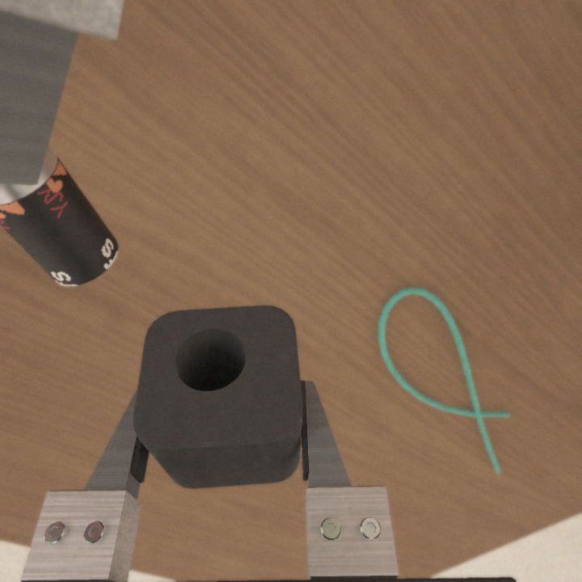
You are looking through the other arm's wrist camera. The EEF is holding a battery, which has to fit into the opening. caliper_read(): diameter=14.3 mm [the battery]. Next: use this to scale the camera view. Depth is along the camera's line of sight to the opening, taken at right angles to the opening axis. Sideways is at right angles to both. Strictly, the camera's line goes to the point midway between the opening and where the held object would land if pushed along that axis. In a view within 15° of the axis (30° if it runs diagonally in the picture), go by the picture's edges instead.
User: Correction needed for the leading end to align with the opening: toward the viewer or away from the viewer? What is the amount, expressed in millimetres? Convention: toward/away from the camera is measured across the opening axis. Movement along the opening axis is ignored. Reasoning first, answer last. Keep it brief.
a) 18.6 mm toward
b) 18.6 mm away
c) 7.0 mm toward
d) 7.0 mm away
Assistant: Leading end at (85, 259), opening at (210, 358)
Gap along the axis ≈ 25.7 mm
Pushed straight in, it lands at (124, 327)
Its miss has a component of 63.4 px away from the viewer
Scale that way ≈ 3.41 px/mm
Offset = 63.4 / 3.41 = 18.6 mm
Answer: a
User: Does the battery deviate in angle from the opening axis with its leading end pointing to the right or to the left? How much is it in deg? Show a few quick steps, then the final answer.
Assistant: Leading end at (85, 259)
10 mm back along its center line: (56, 224)
If it were straight, that would be at (65, 223)
The difference has a component of 8.8 px to the left
At about 5.83 px/mm, that's 8.8 / 5.83 = 1.5 mm
Its tail end leans asin(1.5 / 10) = 9° that way, so its leading end points to the right
Answer: right, 9°
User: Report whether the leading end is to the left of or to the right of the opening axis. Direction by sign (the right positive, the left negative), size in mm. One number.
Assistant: -15.5
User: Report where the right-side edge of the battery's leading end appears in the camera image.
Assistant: (118, 242)
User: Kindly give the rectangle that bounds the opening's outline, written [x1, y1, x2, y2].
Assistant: [175, 328, 245, 391]
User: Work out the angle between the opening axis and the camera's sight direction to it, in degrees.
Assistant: 30°
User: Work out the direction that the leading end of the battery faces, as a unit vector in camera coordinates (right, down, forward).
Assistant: [0.18, 0.58, 0.79]
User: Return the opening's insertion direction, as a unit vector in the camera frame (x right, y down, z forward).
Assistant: [0.01, 0.60, 0.80]
